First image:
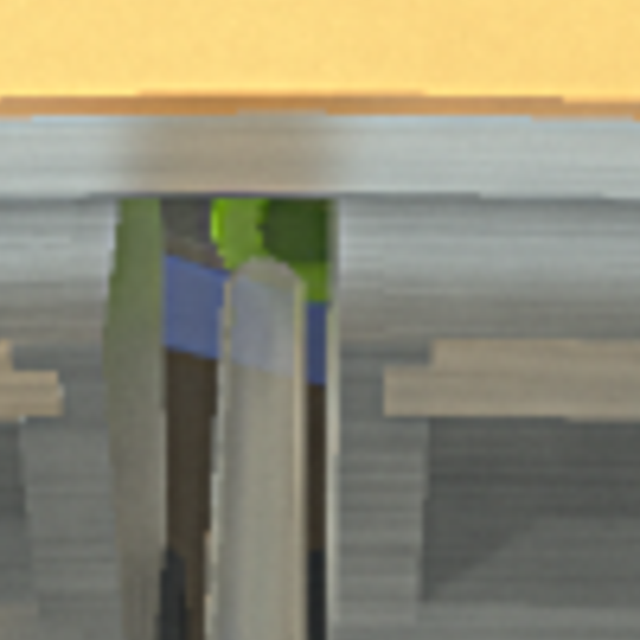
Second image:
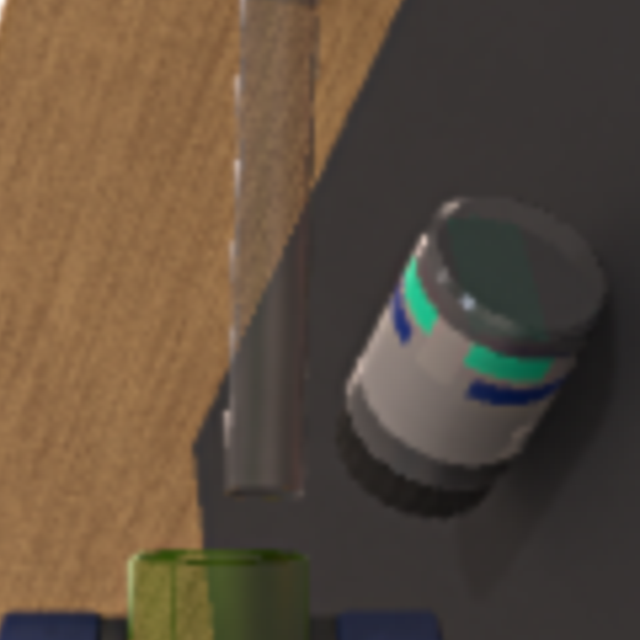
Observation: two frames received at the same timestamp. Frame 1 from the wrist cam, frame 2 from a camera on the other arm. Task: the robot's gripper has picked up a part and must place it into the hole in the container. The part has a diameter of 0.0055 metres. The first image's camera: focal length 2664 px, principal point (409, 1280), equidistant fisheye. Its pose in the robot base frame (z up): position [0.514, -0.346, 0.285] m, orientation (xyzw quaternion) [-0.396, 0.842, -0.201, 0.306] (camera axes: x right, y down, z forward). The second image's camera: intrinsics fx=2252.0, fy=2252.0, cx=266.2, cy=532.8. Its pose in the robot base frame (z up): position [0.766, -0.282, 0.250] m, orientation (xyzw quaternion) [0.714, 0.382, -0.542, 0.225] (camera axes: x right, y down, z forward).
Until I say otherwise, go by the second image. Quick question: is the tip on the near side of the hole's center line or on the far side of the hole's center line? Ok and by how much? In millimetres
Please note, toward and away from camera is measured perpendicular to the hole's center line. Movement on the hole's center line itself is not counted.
Near side, 3 mm
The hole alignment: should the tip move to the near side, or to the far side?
Far side
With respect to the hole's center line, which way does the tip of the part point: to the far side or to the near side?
Near side
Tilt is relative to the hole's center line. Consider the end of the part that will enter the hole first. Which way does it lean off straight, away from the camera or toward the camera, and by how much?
Toward the camera, 2°
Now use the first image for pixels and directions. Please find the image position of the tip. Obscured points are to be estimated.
(264, 294)
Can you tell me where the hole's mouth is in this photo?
(304, 225)
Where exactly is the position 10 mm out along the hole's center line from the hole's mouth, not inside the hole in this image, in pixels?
(297, 290)
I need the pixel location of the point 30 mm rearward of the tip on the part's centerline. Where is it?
(256, 538)
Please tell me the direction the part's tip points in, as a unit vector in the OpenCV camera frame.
[-0.03, -0.76, 0.65]
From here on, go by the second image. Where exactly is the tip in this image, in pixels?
(265, 493)
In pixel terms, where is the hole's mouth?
(219, 556)
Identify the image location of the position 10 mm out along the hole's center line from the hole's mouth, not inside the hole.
(219, 415)
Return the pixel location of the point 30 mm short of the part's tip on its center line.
(277, 77)
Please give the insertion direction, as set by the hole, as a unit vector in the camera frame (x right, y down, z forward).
[0.00, 0.99, -0.11]
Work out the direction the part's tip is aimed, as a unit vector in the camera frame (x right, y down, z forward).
[-0.03, 0.99, -0.15]
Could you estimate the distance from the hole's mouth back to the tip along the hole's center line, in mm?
4 mm
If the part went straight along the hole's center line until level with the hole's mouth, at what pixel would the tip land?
(265, 552)
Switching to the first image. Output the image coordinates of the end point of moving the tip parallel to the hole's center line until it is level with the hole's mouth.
(267, 268)
